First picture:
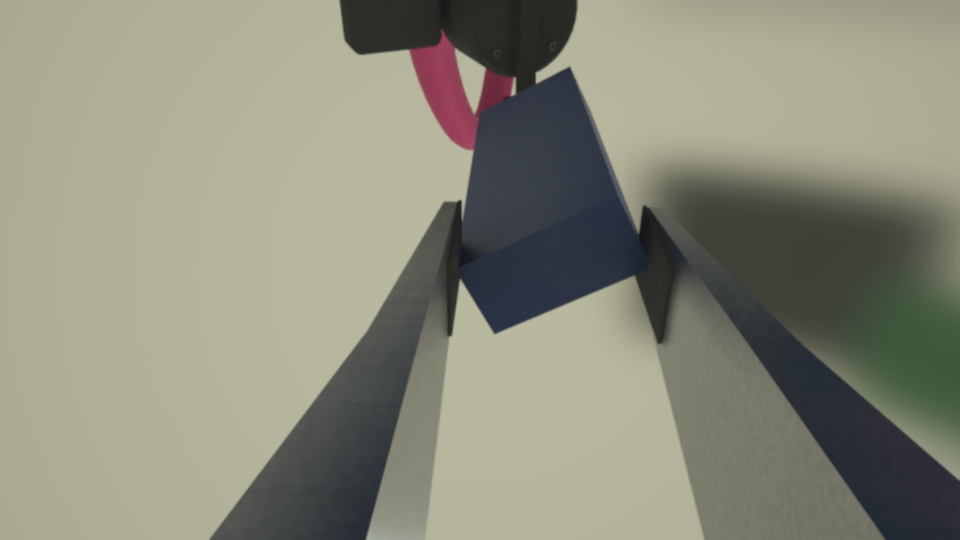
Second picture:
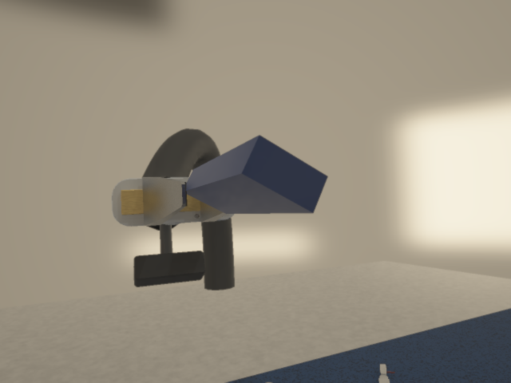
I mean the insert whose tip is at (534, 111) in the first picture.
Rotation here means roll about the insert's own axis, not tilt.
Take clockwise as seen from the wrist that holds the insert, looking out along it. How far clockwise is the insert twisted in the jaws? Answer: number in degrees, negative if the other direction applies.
-29
